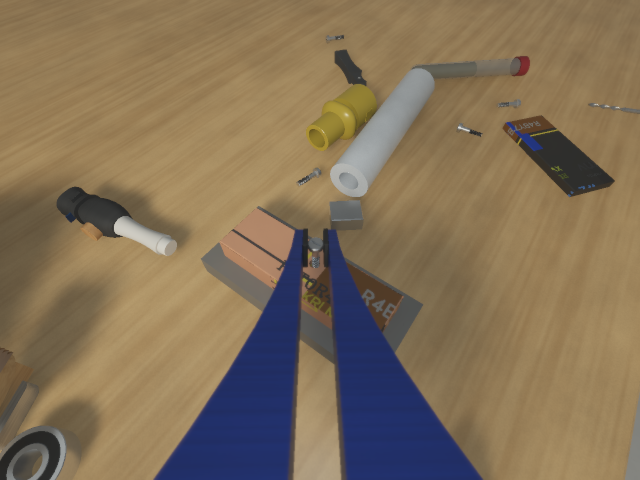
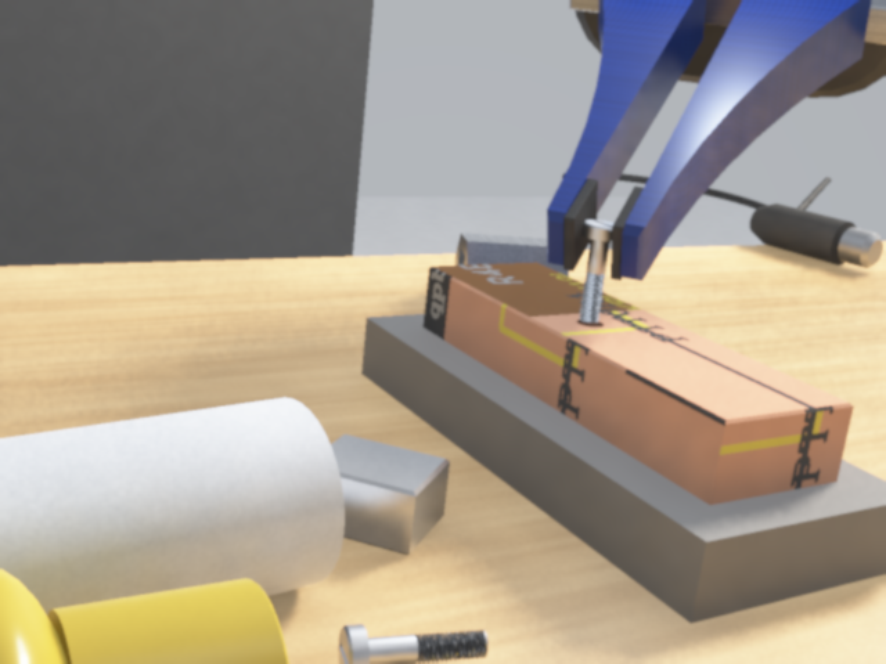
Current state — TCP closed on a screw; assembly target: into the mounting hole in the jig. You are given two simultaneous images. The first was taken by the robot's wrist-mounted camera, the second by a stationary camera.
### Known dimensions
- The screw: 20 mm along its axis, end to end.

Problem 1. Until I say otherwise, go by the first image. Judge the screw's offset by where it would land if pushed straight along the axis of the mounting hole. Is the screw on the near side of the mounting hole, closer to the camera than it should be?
Yes
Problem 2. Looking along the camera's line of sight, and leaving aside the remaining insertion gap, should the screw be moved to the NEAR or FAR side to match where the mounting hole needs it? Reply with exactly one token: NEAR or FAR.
FAR
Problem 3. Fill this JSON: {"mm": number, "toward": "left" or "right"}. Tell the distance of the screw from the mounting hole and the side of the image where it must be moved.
{"mm": 0.7, "toward": "left"}
